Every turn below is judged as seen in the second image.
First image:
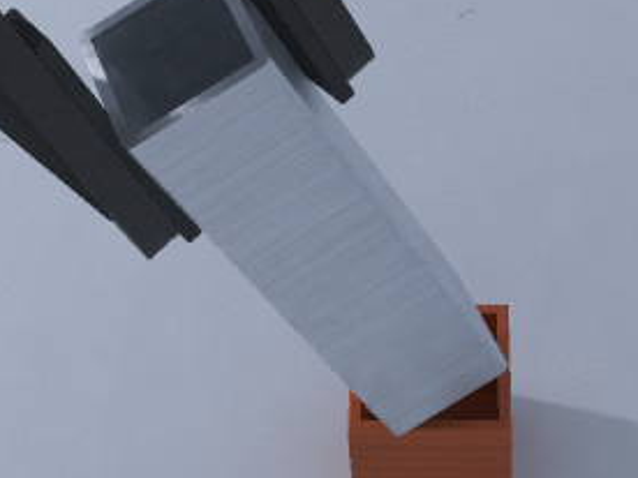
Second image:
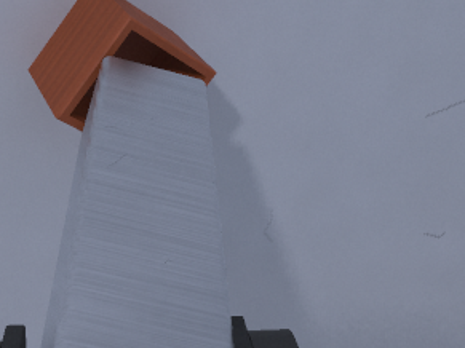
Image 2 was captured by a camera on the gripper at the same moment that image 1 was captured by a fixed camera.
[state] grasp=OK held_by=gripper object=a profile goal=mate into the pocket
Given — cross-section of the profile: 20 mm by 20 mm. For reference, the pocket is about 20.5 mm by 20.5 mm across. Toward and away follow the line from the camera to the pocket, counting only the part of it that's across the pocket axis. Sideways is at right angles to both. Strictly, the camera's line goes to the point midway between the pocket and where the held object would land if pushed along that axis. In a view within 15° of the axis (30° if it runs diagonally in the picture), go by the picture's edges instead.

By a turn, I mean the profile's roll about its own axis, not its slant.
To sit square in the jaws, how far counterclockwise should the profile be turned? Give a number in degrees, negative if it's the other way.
16
